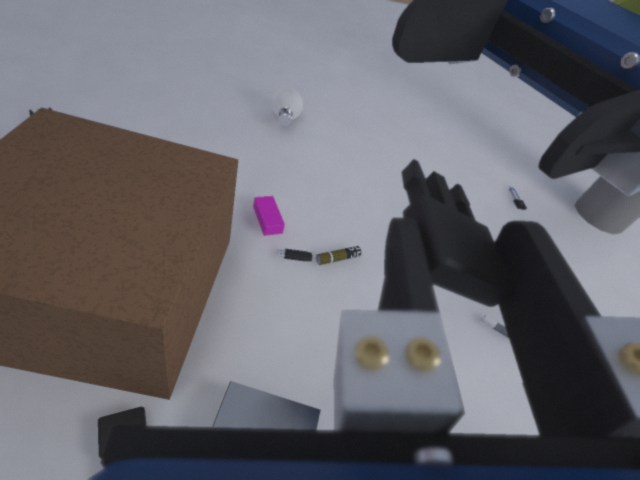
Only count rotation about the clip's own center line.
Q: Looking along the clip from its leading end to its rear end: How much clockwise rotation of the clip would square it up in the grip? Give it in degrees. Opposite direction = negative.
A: 31
